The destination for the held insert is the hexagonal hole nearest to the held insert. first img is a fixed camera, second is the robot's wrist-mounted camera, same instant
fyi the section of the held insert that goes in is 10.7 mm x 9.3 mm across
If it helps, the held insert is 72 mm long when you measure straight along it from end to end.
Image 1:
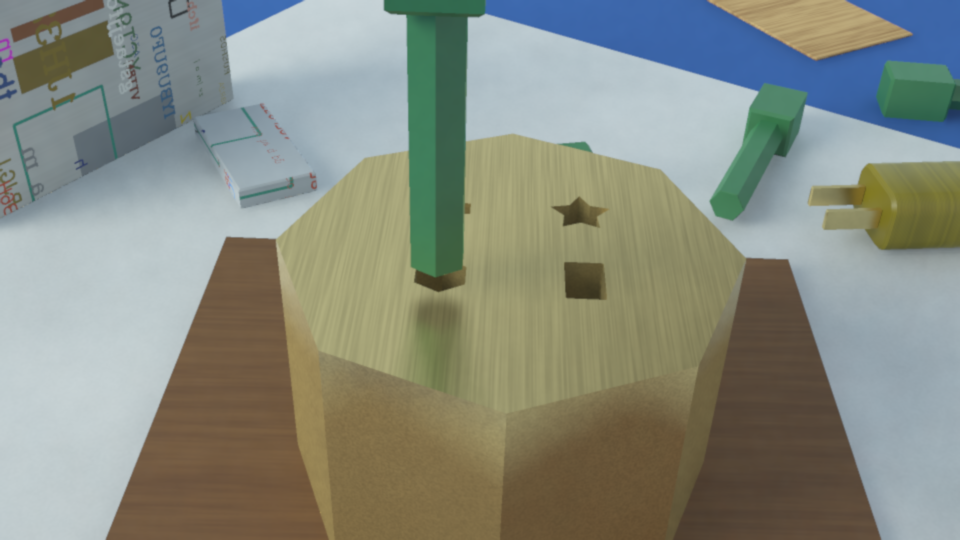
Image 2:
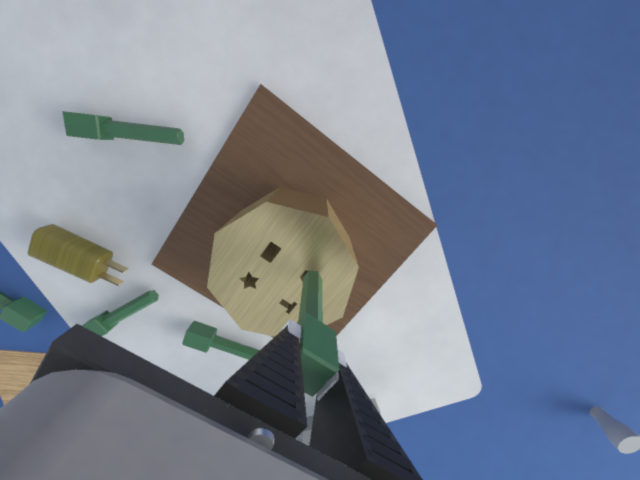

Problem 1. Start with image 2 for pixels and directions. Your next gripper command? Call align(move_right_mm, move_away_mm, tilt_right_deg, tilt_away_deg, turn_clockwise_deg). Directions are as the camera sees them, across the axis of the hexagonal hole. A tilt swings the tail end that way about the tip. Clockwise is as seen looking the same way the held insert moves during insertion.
align(-2.3, 3.1, 0, 0, 0)
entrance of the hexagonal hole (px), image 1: (440, 274)
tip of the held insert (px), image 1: (437, 260)
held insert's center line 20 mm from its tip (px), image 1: (437, 165)
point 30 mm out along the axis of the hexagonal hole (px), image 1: (440, 133)
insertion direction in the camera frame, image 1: [-0.02, 0.80, 0.59]
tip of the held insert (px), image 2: (312, 278)
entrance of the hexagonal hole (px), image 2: (308, 277)
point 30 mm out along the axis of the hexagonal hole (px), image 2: (306, 305)
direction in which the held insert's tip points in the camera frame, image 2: [0.00, -0.32, 0.95]
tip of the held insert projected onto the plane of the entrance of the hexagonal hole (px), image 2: (313, 273)
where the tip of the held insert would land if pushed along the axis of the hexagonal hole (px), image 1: (437, 286)
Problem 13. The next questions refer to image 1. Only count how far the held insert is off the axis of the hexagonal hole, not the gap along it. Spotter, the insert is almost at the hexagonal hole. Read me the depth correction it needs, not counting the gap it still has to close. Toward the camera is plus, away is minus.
-3.8 mm
